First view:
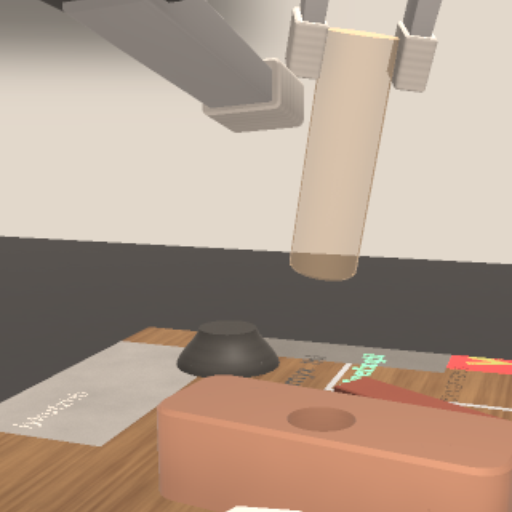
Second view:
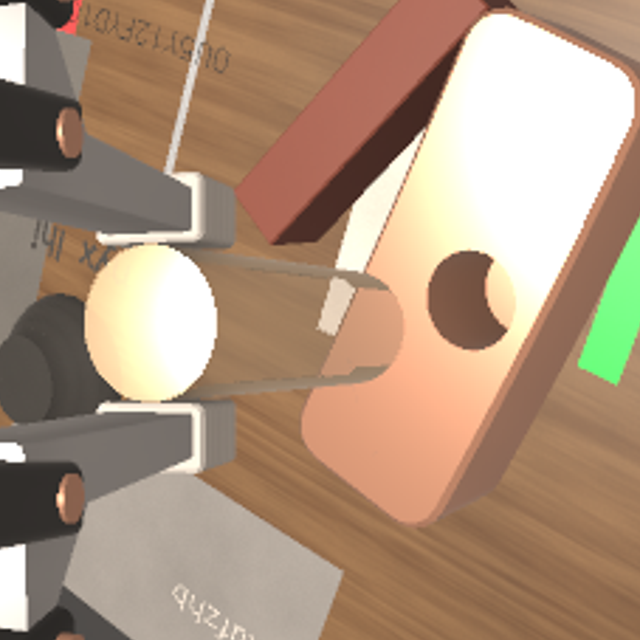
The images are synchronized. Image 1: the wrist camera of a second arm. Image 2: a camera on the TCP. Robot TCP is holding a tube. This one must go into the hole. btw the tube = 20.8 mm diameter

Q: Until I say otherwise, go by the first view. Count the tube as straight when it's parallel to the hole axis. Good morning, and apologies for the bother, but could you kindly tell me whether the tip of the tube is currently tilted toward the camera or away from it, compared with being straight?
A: Away

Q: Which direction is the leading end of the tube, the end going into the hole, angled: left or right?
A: left

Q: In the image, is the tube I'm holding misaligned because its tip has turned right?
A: No

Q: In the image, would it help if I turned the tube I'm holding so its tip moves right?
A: Yes
